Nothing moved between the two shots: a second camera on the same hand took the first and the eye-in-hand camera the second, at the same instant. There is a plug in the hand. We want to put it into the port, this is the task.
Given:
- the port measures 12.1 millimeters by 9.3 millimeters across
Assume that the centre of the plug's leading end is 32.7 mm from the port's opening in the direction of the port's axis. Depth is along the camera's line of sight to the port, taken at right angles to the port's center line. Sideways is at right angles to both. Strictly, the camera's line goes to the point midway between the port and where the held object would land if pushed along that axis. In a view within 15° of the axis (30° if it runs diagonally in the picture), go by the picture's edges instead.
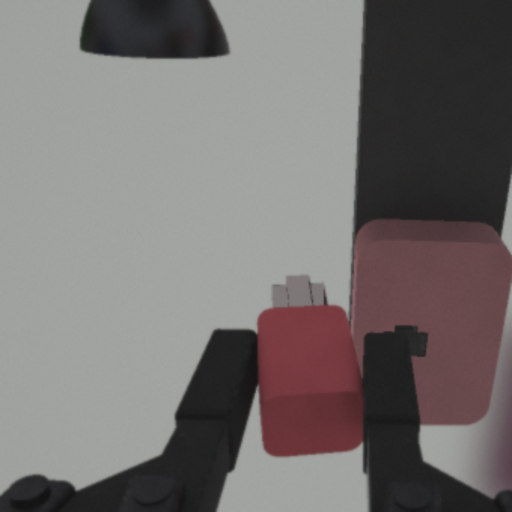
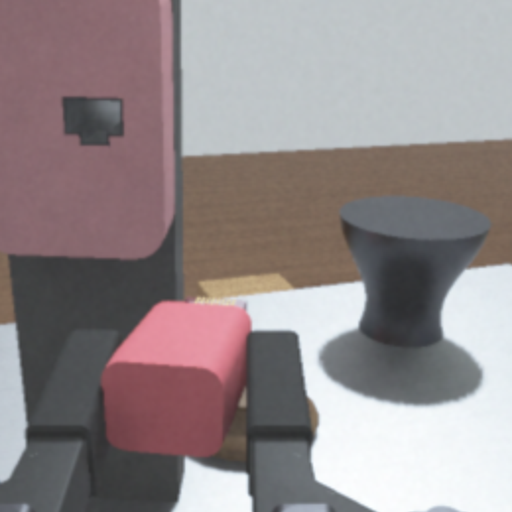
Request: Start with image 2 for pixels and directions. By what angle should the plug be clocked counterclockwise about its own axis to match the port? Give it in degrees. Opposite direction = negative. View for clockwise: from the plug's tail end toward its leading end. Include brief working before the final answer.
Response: Across its leading end, its midline runs from (188, 312) to (246, 315)
Matched to the port, that would run from (188, 311) to (246, 316)
So it's rolled about 1° counterclockwise
Answer: -1
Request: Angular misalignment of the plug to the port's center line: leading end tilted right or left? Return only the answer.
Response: Right
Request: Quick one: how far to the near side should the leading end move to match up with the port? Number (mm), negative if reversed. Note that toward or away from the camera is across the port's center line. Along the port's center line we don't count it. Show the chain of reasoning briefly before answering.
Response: Image 2: leading end at (217, 314), port at (93, 116)
Image 1: leading end at (297, 295), port at (404, 344)
Let g be the gap along the axis, d the offset away from image 2's camera, and s the offset to the right in image 2
s ≈ 42.2 mm
In image 2 it looks 2.7 mm out along the axis: 0.29 g + 0.86 d - 0.42 s = 2.7
In image 1 it looks -15.4 mm out along the axis: 0.53 g - 0.61 d - 0.59 s = -15.4
Solving: g = 32.6 mm, d = 12.8 mm
Answer: +12.8
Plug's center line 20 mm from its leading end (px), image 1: (304, 348)
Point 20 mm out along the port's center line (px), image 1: (412, 382)
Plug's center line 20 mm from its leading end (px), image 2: (195, 352)
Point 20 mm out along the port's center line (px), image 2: (69, 133)
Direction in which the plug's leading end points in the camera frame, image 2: [0.15, -0.30, 0.94]
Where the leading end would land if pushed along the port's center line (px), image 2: (228, 256)
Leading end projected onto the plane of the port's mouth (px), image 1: (303, 241)
